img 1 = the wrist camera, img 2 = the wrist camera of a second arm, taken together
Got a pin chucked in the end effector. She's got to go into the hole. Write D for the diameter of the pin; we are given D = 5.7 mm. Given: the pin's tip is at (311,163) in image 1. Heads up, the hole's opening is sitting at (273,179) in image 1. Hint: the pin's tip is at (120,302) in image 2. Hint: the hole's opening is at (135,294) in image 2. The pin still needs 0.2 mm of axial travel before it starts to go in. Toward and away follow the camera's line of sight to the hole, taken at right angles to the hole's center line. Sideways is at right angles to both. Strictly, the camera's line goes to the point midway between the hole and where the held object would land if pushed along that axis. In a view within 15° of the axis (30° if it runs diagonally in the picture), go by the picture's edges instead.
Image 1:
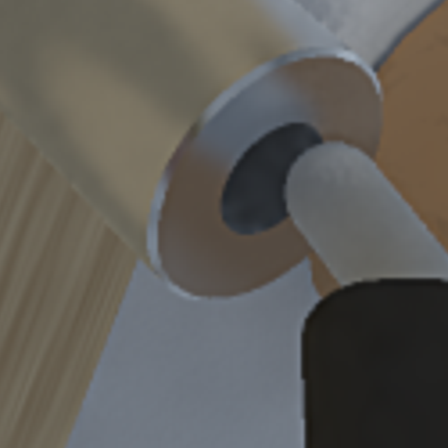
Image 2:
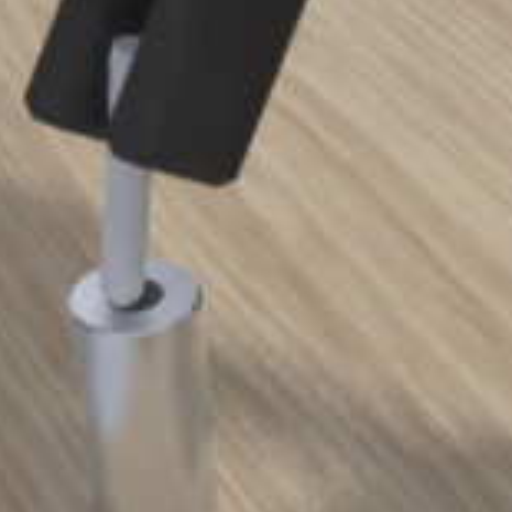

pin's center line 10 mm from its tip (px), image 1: (397,273)
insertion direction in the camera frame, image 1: [-0.57, -0.41, 0.71]
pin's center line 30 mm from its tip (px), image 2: (133,88)
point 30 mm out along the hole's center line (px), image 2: (114,93)
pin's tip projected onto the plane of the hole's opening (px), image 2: (120,304)
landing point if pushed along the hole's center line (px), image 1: (308,161)
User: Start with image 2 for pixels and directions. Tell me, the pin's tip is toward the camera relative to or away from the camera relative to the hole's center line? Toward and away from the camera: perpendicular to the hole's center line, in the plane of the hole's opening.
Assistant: toward
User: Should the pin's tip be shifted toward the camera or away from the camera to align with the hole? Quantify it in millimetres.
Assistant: away, 1.8 mm
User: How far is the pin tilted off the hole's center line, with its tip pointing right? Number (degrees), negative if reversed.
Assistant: -8
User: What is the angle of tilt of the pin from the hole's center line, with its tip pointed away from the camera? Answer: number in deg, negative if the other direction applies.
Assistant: -6
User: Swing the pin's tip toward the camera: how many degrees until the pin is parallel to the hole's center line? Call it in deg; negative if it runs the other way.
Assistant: -6
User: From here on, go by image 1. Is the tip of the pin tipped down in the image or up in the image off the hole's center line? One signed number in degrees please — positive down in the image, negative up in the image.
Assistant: -7
